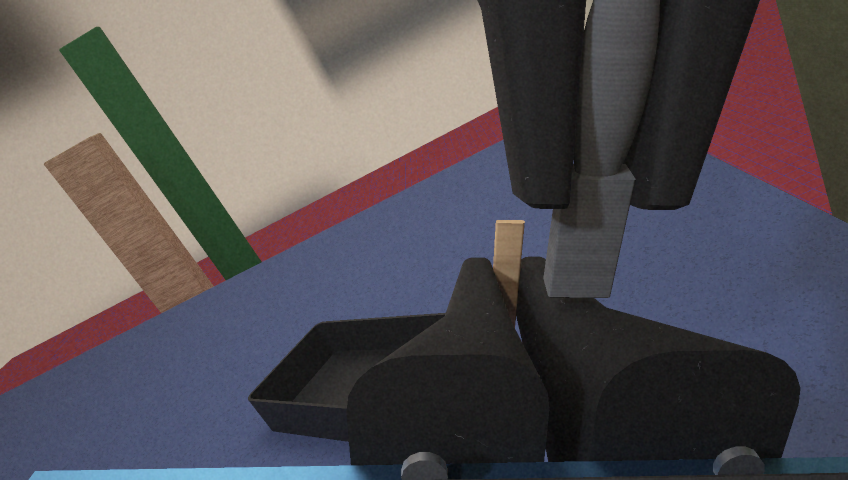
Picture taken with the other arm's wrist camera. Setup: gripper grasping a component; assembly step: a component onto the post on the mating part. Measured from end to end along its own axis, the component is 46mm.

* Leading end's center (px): (575, 288)
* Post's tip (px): (510, 221)
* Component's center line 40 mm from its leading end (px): (622, 24)
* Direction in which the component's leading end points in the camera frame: [0.00, 0.85, 0.53]
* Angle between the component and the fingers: 22°
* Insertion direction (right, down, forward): [0.02, 0.83, 0.56]

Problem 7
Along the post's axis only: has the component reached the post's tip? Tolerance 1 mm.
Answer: Yes
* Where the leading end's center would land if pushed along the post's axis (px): (575, 290)

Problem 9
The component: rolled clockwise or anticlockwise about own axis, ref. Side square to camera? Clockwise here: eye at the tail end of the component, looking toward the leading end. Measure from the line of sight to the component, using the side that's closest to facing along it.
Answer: Anticlockwise

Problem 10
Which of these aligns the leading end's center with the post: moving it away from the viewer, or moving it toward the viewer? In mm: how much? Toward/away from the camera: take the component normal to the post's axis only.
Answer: Away, 18.2 mm

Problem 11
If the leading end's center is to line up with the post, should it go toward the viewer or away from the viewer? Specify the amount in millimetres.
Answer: Away, 18.2 mm

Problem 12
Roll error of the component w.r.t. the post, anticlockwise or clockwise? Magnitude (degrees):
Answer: Anticlockwise, 2°

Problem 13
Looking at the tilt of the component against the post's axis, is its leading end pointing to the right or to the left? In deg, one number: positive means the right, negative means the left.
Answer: -1

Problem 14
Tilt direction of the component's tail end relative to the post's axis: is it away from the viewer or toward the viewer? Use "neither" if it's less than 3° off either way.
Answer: neither

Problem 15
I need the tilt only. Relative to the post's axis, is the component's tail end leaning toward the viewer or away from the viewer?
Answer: Away
